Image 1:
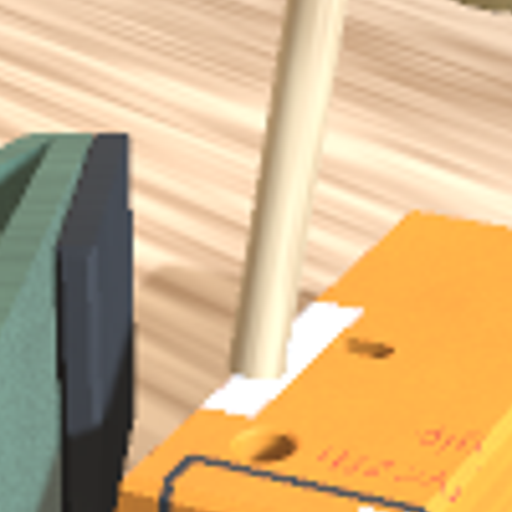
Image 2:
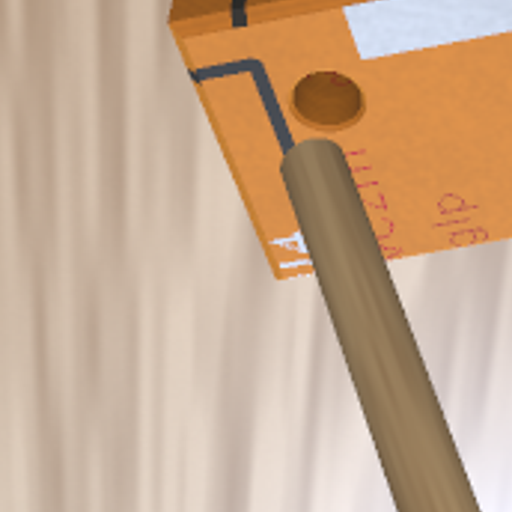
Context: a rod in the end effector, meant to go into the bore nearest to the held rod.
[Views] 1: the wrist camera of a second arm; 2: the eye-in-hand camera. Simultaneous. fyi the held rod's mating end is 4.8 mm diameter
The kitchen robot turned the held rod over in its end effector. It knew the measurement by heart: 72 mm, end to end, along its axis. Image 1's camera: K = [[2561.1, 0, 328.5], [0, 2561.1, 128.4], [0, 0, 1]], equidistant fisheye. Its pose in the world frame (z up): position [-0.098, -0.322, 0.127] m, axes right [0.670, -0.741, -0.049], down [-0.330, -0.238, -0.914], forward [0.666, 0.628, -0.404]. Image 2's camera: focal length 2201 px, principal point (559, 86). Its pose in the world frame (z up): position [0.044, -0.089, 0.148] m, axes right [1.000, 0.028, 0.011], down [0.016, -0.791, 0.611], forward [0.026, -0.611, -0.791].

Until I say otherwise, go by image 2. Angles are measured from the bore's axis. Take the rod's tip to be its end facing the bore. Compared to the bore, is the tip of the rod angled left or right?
Left.
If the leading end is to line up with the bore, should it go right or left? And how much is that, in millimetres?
1 mm right
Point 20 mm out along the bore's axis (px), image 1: (249, 229)
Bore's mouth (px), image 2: (327, 101)
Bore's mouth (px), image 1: (264, 444)
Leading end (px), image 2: (312, 163)
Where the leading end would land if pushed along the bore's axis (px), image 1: (261, 447)
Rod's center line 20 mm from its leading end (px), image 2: (381, 353)
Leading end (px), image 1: (255, 372)
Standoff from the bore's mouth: 7 mm
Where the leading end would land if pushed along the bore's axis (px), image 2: (320, 102)
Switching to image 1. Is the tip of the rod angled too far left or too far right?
Too far left
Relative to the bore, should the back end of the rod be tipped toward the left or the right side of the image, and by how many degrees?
Toward the left side, 13 degrees
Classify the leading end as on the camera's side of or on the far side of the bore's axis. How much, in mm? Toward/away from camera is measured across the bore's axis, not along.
0 mm
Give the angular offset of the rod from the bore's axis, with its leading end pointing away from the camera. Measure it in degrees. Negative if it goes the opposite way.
-12
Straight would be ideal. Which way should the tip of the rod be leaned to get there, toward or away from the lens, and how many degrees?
Away from the lens, 12°
